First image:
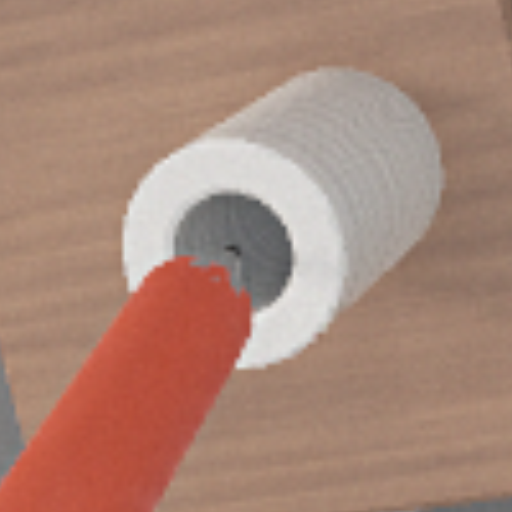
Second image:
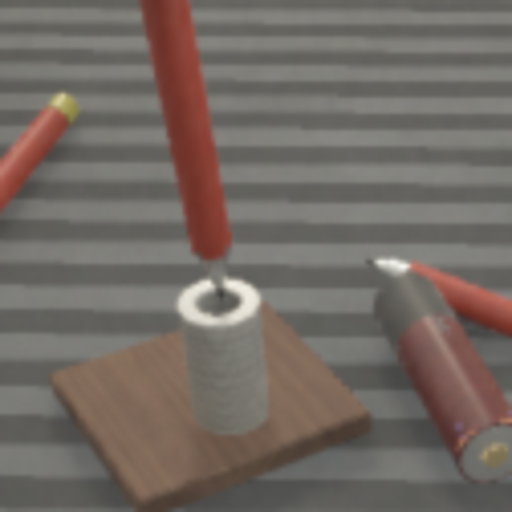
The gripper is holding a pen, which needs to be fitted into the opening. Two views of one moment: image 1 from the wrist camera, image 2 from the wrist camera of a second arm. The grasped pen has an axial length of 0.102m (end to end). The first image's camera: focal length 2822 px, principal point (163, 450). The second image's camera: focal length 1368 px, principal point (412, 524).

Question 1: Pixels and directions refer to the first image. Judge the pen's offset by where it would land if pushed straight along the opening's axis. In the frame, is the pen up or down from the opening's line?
It's up from the line in the frame.
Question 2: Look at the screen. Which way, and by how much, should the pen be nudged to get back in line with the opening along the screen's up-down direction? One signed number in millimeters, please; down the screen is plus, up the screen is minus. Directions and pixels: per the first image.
+0.8 mm
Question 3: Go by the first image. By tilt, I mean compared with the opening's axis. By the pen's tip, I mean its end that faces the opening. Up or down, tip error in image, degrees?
Up 4°
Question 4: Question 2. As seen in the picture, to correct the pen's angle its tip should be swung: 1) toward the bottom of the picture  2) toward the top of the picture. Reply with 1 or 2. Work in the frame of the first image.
1
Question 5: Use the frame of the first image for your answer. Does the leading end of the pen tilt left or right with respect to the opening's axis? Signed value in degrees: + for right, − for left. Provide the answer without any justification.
-7
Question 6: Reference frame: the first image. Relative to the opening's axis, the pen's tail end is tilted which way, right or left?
Right
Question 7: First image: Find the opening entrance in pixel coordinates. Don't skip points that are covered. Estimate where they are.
(230, 256)
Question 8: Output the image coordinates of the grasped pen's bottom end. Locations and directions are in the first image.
(233, 250)
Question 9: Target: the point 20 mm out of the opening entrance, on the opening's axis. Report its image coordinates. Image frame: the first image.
(146, 321)
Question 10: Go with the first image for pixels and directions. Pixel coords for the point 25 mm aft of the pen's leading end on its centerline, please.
(164, 360)
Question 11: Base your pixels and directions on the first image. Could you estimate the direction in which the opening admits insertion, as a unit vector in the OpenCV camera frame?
[0.33, -0.30, 0.89]
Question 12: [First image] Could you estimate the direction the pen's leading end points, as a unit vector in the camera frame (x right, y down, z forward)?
[0.22, -0.38, 0.90]
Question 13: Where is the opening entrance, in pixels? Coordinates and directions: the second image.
(218, 301)
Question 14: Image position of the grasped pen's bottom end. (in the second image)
(221, 298)
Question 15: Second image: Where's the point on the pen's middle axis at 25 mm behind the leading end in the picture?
(204, 210)
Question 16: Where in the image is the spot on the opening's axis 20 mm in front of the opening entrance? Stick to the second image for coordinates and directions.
(209, 225)
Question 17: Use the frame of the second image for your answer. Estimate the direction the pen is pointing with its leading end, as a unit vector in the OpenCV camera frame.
[0.04, 0.62, 0.79]
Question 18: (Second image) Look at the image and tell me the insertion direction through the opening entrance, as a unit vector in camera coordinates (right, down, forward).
[0.00, 0.72, 0.70]
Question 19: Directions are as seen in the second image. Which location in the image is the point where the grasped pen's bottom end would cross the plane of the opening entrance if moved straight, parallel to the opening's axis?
(222, 302)
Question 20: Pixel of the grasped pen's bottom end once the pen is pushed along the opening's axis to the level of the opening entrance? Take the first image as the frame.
(237, 247)
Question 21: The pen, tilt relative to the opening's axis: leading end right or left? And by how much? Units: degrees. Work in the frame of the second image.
3° right
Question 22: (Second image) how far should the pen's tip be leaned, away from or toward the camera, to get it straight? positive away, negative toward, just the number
-7°
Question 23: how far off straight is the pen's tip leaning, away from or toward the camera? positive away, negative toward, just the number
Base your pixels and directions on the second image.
+7°
